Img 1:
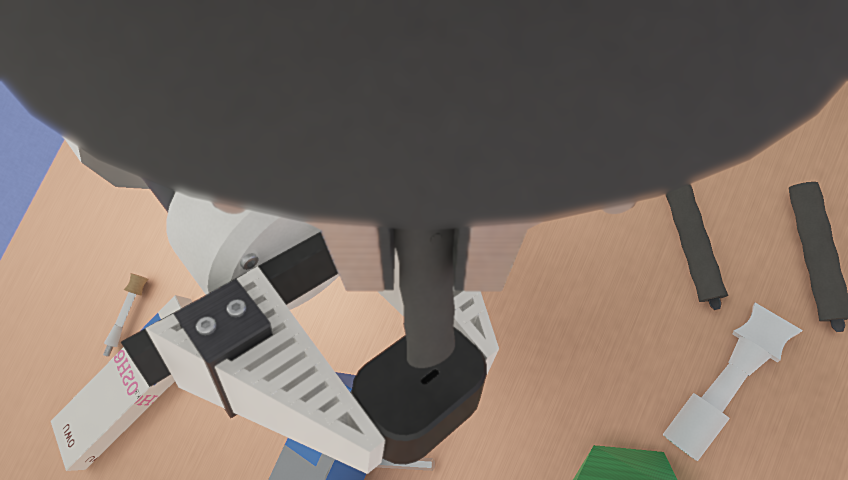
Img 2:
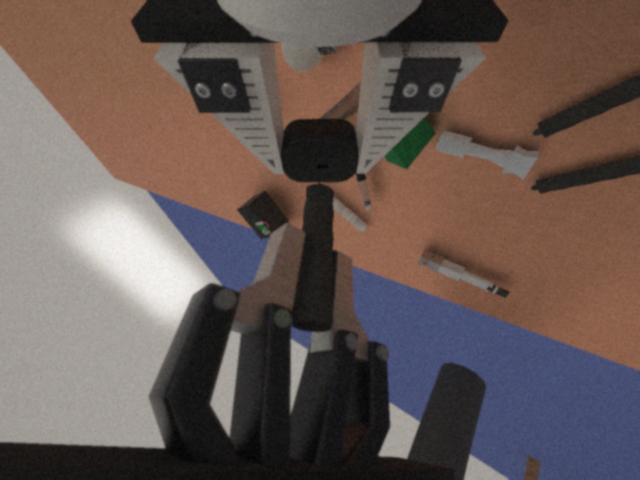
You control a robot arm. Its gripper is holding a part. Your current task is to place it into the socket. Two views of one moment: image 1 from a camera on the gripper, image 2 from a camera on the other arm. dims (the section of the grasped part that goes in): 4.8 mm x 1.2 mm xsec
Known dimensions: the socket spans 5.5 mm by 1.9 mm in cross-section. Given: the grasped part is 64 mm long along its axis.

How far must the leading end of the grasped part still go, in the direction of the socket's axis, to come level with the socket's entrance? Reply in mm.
10.0 mm

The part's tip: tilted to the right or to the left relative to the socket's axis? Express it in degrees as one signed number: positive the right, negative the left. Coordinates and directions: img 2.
2

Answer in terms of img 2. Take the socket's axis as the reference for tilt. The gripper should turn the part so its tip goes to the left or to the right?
So the tip goes to the left.

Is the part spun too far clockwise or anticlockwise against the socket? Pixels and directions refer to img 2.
clockwise

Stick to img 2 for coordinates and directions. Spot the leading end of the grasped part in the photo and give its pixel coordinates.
(320, 183)

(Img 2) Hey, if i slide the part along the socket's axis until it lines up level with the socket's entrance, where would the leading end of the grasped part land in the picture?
(320, 168)

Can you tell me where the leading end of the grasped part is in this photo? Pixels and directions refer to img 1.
(431, 362)

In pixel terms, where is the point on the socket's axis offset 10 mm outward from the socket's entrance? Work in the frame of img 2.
(323, 182)

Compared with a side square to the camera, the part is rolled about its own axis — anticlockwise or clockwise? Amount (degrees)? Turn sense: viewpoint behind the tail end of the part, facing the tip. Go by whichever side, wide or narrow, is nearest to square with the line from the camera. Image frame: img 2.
Clockwise, 8°

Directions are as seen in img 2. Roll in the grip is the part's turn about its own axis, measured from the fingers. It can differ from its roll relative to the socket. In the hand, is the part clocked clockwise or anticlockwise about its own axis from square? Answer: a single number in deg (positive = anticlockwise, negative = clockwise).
31

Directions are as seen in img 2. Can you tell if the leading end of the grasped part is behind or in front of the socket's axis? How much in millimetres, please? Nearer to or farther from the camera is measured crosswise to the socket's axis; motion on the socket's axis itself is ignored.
Behind, 1.1 mm

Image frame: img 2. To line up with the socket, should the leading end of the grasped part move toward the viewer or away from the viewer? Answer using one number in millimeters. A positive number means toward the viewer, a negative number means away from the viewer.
1.1

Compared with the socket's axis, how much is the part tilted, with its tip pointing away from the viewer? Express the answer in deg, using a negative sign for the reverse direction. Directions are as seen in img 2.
5

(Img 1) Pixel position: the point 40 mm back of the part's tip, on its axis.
(425, 247)

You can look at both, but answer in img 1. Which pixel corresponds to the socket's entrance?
(430, 376)

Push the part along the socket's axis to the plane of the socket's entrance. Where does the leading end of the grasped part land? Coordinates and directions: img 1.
(429, 382)

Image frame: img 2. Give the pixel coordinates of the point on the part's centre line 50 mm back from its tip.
(314, 282)

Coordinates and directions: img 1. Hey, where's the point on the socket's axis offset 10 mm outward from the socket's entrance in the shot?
(432, 356)

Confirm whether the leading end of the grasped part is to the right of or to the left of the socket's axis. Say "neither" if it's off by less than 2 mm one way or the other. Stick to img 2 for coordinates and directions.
neither

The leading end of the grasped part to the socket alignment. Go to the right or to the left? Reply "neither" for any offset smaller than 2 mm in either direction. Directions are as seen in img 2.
neither

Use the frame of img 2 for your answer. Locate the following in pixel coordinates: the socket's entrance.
(323, 166)

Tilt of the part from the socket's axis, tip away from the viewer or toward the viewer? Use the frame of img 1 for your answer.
Toward

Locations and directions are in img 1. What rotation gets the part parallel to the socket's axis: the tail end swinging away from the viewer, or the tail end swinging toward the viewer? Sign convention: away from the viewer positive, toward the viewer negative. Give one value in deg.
-2
